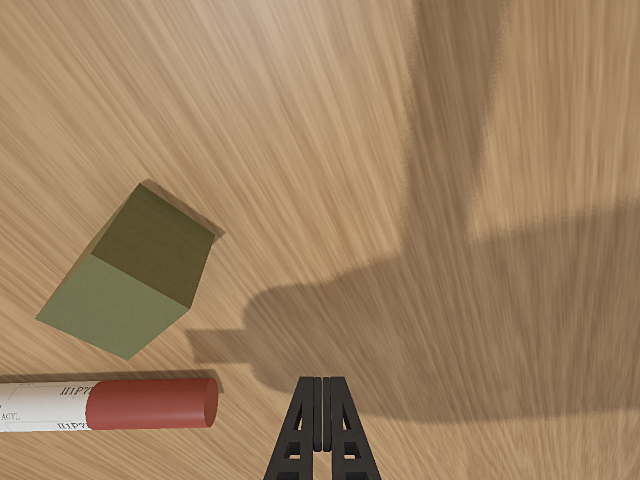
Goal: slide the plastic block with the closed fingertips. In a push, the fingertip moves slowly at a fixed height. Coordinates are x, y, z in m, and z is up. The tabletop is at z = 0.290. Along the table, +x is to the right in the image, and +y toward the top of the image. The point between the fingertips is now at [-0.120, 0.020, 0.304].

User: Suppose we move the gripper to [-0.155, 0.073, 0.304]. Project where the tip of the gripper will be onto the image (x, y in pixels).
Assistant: [161, 247]

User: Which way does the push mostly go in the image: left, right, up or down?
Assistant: left

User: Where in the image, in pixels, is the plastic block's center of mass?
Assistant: [133, 272]

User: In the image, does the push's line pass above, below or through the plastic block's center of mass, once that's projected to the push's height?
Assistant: Above it

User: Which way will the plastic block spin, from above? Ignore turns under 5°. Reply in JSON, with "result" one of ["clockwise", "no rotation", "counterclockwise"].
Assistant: {"result": "counterclockwise"}
